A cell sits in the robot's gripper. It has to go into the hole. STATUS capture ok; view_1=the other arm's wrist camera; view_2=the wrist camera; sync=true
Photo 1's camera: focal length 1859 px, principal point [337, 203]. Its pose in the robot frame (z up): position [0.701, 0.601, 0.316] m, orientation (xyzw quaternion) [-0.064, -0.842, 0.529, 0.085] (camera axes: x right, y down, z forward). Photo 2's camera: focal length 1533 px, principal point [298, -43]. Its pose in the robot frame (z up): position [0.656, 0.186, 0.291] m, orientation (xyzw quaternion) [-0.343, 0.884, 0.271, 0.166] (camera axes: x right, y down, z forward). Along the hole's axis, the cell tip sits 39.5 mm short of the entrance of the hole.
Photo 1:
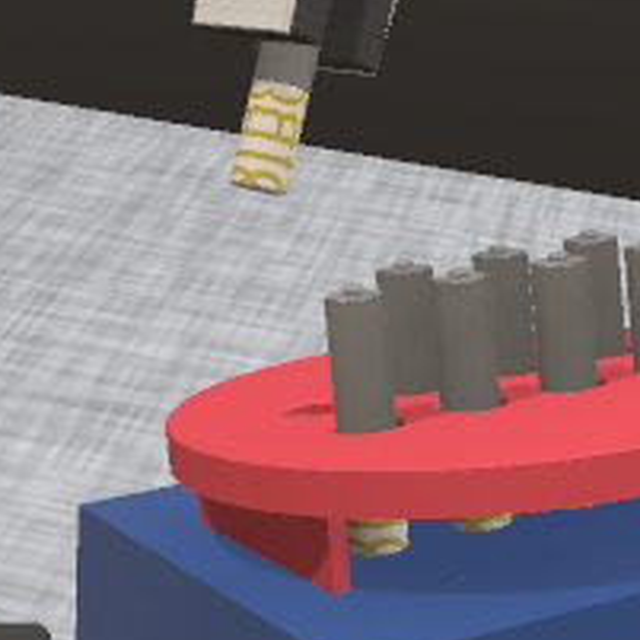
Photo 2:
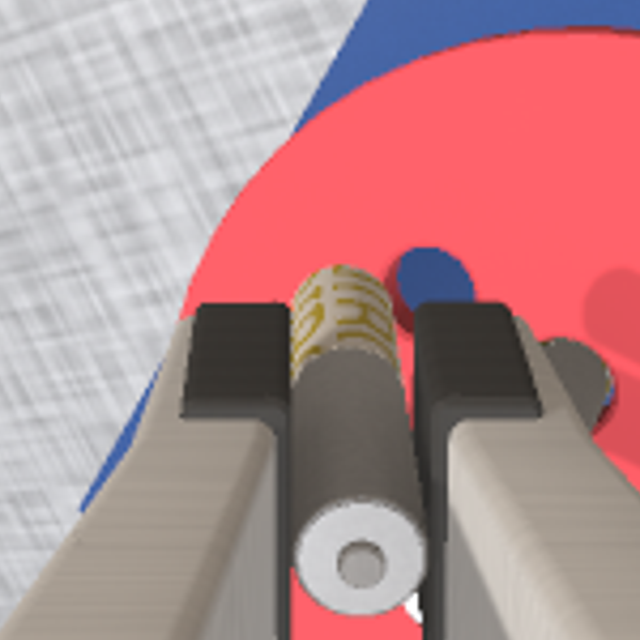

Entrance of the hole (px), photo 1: [315, 407]
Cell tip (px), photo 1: [257, 189]
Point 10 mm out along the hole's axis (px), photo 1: [310, 352]
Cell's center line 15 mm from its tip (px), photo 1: [276, 109]
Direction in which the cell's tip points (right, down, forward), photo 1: [-0.22, 0.97, -0.09]
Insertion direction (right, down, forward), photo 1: [0.09, 0.99, 0.10]
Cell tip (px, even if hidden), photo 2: [341, 310]
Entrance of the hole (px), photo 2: [427, 294]
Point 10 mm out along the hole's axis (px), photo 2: [407, 315]
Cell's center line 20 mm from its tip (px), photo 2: [349, 404]
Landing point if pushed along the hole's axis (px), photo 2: [433, 228]
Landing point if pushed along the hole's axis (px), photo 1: [278, 404]

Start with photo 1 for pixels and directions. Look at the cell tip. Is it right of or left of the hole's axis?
Left

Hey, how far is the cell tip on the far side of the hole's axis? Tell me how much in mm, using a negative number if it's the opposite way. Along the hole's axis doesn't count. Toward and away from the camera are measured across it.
5.8

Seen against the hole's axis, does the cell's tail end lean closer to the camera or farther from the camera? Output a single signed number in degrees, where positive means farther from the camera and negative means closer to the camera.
10

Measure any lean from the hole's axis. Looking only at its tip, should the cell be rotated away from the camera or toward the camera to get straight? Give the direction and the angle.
Away from the camera, 10°

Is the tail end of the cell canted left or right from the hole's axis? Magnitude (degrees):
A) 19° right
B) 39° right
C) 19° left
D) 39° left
A
